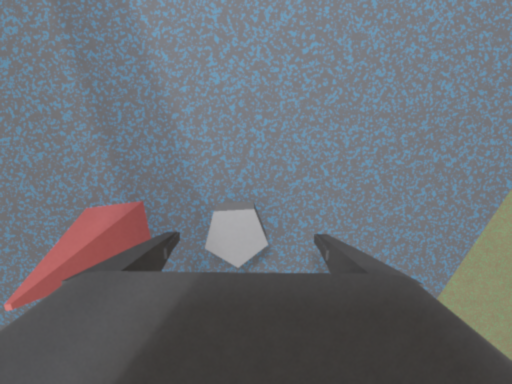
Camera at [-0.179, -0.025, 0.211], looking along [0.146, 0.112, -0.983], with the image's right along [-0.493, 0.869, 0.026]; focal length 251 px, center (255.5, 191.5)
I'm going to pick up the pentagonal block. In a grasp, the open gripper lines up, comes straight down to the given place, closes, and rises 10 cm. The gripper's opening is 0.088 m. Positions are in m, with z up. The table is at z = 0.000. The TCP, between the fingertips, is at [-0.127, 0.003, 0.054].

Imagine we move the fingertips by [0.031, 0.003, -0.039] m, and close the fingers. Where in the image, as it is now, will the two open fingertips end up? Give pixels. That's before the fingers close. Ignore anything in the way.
[179, 251] and [285, 253]

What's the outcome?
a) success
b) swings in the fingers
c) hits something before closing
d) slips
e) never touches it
d
